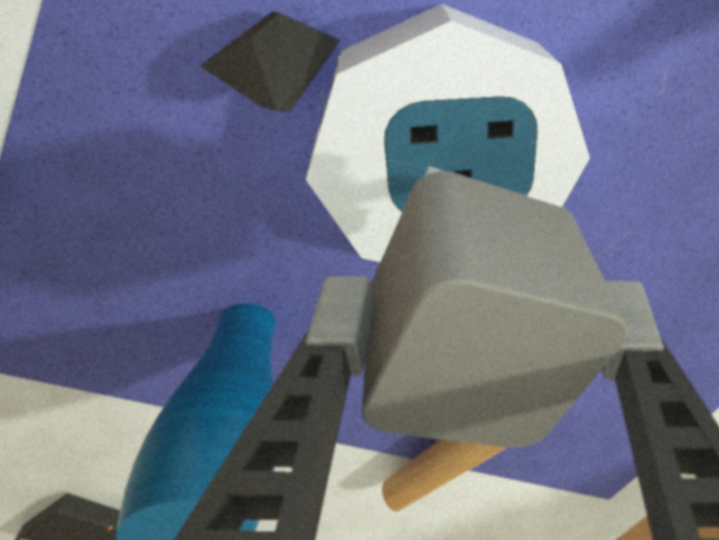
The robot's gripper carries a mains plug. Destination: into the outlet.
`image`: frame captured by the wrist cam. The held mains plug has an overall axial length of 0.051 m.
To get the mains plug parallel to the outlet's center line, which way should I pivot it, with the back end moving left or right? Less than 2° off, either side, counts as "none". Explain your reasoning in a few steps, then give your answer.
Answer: Tip at [462, 215]
50 mm back along its center line: [491, 375]
If it were straight, that would be at [504, 367]
The difference has a component of 14.3 px left
At about 5.43 px/mm, that's 14.3 / 5.43 = 2.6 mm
Its back end leans asin(2.6 / 50) = 3° that way, so its tip points right
Final answer: Right
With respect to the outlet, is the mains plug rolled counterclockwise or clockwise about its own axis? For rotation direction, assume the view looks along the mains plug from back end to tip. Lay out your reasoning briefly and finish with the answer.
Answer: Across its tip, its midline runs from [412, 201] to [508, 228]
Matched to the outlet, that would run from [409, 218] to [514, 212]
So it's rolled about 23° clockwise
Final answer: Clockwise
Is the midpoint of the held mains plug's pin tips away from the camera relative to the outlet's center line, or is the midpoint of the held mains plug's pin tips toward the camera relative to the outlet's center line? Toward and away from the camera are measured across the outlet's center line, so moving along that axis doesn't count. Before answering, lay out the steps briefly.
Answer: Tip at [462, 215], outlet at [462, 161]
Gap along the axis ≈ 18.4 mm
Pushed straight in, it lands at [452, 181]
Its miss has a component of 15.7 px away from the camera
Scale that way ≈ 2.91 px/mm
Offset = 15.7 / 2.91 = 5.4 mm
Final answer: Away
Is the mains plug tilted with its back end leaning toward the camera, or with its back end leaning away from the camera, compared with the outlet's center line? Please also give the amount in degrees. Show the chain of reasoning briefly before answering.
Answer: Tip at [462, 215]
50 mm back along its center line: [491, 375]
If it were straight, that would be at [504, 367]
The difference has a component of 4.5 px away from the camera
At about 3.5 px/mm, that's 4.5 / 3.5 = 1.3 mm
Its back end leans asin(1.3 / 50) = 1° that way, so its tip points toward the camera
Final answer: 1° away
